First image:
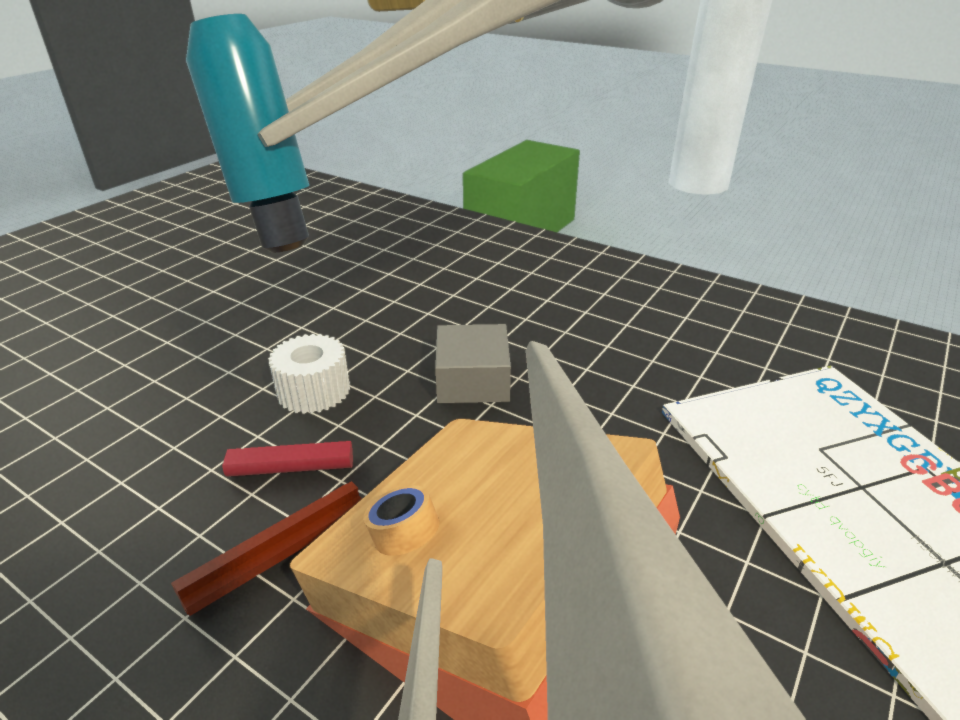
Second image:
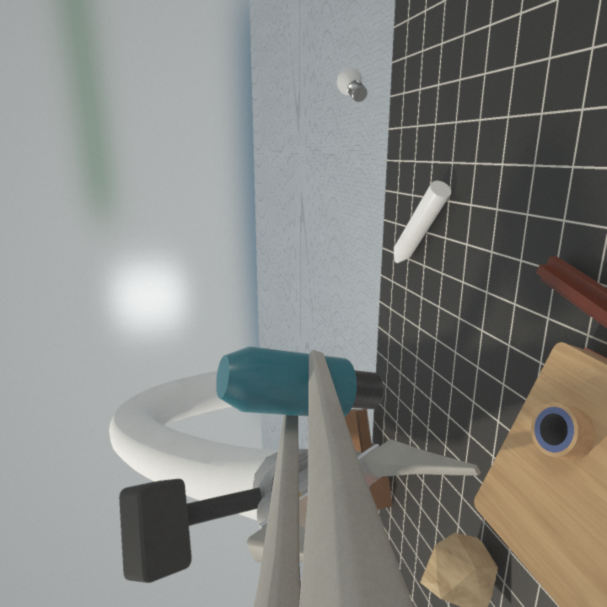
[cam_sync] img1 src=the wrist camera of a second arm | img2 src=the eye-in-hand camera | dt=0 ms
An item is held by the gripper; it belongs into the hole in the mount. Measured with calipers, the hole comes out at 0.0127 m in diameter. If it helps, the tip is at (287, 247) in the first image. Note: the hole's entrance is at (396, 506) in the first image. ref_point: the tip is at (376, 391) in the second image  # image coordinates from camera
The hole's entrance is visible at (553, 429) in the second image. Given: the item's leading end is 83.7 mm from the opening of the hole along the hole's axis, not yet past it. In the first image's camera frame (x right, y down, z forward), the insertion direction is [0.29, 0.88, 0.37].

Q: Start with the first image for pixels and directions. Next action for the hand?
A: Tilt the item's back end 6 degrees left, pivoting on its tip. Move the item 1 mm farther from the camera. Then slide it straight in.
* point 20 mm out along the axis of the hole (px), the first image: (373, 452)
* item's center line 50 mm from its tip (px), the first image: (223, 36)
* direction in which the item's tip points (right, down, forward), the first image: [0.18, 0.91, 0.37]
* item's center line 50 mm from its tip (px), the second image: (234, 377)
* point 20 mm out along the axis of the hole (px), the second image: (516, 421)
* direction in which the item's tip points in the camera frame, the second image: [0.90, 0.15, 0.41]
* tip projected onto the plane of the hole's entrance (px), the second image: (552, 430)
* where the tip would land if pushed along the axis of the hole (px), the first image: (397, 507)
